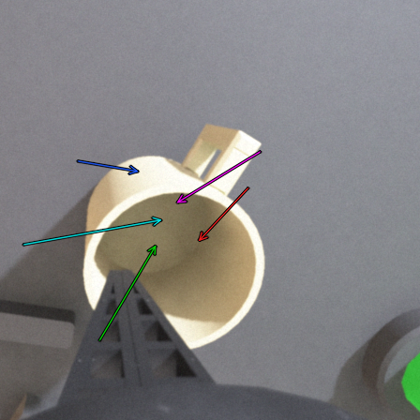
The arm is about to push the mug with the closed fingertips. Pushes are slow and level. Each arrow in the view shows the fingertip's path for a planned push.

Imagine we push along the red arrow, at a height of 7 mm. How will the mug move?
It slides, and turns clockwise by about 35° (seen from above).
